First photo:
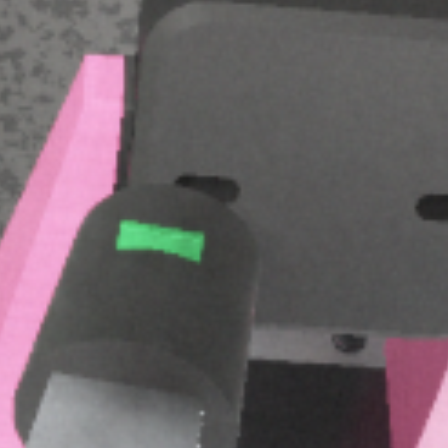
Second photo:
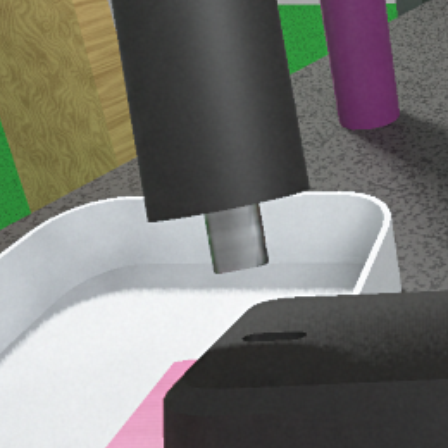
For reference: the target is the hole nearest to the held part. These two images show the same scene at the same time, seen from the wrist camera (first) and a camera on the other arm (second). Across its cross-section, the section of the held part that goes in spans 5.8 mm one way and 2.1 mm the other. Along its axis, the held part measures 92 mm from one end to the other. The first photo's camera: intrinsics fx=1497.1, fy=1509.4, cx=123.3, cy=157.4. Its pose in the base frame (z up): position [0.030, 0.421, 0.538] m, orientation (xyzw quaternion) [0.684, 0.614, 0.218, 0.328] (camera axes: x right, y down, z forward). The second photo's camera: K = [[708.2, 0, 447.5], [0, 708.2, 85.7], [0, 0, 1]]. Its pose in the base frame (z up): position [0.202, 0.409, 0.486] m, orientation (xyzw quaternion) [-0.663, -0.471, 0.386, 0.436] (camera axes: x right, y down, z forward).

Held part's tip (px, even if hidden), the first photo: (175, 223)
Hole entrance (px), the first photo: (205, 189)
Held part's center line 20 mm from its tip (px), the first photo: (147, 332)
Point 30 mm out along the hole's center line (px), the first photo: (225, 357)
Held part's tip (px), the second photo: (241, 268)
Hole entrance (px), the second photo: (274, 336)
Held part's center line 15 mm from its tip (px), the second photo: (217, 127)
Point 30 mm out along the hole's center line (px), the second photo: (267, 51)
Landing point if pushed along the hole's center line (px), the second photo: (243, 338)
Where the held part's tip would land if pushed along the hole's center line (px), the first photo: (172, 188)

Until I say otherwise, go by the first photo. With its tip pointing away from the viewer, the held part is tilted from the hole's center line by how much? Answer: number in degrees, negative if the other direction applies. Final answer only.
2

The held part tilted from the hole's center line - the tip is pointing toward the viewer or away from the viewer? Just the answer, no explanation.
Away

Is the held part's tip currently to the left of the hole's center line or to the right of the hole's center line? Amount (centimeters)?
Left, 0.32 cm

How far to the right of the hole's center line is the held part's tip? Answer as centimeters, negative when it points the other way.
-0.32

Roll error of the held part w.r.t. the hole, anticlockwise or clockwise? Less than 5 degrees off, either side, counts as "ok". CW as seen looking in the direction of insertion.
ok

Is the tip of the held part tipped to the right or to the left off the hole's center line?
Right

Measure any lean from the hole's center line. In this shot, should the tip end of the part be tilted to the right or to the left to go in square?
It should be tilted to the left.

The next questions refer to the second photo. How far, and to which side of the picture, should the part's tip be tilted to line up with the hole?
8° to the left

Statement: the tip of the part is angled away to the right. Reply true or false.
true
